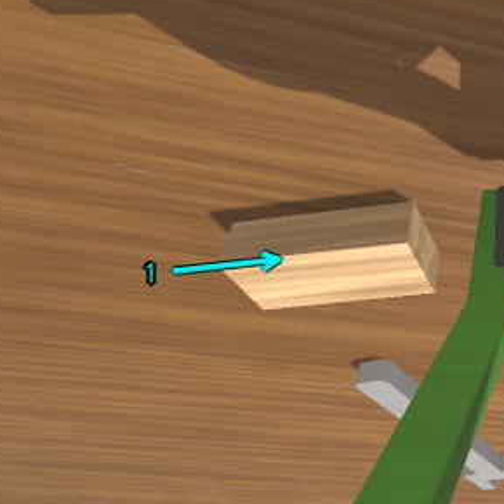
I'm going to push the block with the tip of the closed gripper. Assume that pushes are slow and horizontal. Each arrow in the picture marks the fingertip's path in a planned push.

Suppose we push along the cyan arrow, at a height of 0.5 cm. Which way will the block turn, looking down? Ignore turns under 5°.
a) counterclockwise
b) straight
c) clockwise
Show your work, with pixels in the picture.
The push goes from [175, 270] to [278, 259].
In the picture, it goes mostly right.
The center of mass is at [335, 258]. Projected to the push's height, it's at [336, 251].
The push's line passes through the center of mass.
Pushing right, through the center of mass, slides it with almost no turn.
Answer: b
